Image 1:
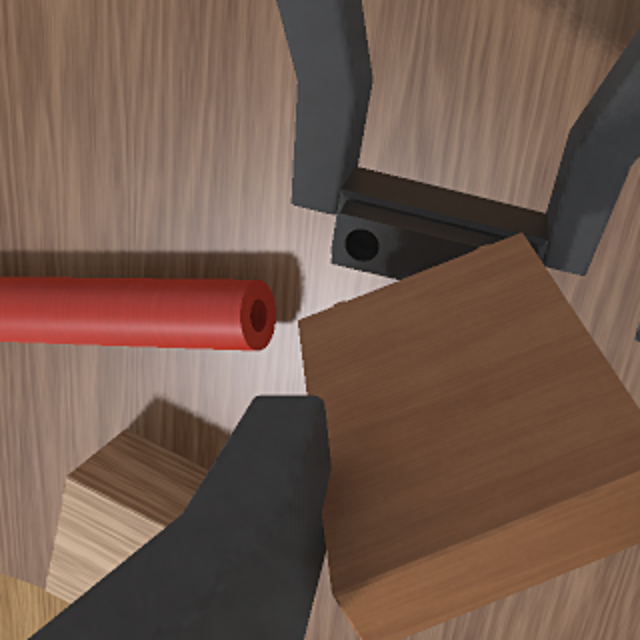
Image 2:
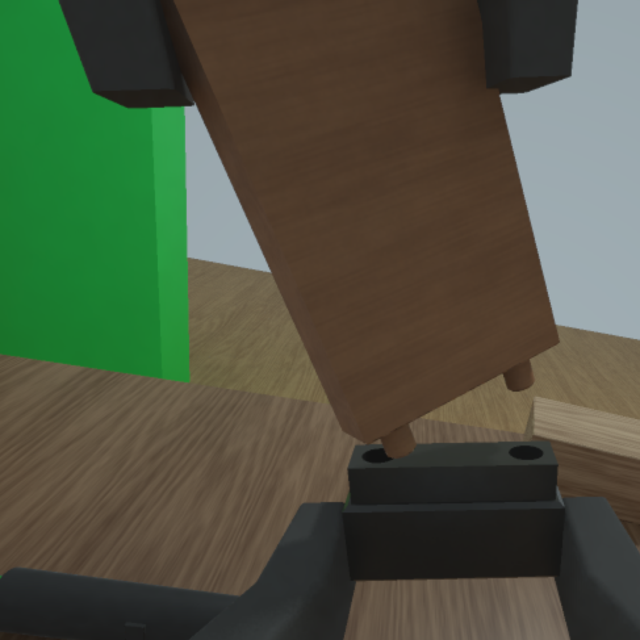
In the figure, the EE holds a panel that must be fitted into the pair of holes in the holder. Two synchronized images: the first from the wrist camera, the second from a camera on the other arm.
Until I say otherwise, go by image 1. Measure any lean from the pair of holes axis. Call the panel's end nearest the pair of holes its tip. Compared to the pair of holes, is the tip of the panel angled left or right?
Left.
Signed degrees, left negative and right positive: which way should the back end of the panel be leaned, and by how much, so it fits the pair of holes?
-17.0°
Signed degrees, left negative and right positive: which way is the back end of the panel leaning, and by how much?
+17.0°
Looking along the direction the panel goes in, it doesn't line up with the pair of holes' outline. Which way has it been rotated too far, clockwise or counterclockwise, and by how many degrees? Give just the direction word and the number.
counterclockwise 30.9
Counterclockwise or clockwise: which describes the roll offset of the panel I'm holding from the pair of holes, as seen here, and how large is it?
Counterclockwise, 30.9°.
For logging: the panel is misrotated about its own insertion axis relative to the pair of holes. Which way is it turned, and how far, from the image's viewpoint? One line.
counterclockwise 30.9 degrees
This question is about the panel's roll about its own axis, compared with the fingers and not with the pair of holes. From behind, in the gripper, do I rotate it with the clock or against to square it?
with
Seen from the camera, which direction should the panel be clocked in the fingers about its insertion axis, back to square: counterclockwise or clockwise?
clockwise
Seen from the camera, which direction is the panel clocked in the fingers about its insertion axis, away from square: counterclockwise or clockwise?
counterclockwise
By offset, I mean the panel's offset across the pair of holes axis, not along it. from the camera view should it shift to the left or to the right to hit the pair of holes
to the right
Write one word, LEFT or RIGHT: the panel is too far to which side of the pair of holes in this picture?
LEFT
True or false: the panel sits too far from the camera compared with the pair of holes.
True
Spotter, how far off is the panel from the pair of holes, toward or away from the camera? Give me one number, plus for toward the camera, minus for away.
-2.6 mm
